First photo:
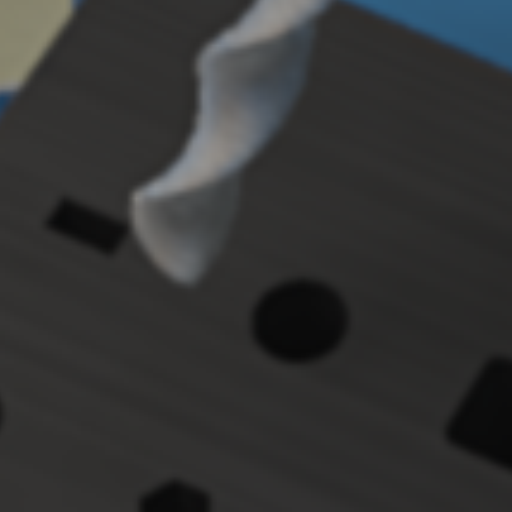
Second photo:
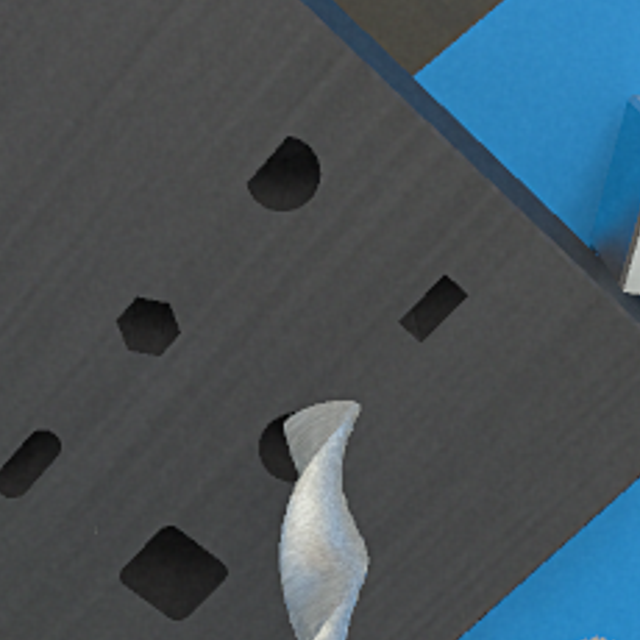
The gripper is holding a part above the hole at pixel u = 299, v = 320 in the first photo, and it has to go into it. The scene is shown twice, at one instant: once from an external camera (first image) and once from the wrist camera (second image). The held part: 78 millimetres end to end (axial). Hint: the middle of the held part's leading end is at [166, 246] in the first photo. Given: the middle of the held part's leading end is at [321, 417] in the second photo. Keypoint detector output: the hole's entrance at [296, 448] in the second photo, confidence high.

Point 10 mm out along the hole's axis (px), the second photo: [299, 492]
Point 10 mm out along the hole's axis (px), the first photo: [285, 255]
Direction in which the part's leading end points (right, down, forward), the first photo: [-0.43, 0.49, 0.76]

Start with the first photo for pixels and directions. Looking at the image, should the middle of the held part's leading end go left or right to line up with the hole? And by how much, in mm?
Right, 8.5 mm

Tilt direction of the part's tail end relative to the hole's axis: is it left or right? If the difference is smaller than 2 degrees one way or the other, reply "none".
Right

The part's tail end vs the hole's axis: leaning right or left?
Right
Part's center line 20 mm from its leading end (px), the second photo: [324, 593]
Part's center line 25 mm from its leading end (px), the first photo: [258, 56]
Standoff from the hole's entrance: 12.1 mm
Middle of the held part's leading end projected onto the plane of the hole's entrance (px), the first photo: [188, 325]
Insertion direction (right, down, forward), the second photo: [0.00, -0.51, 0.86]
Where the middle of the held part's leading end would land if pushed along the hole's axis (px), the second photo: [316, 367]

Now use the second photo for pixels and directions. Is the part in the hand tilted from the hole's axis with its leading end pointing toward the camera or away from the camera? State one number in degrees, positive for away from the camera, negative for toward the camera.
-23
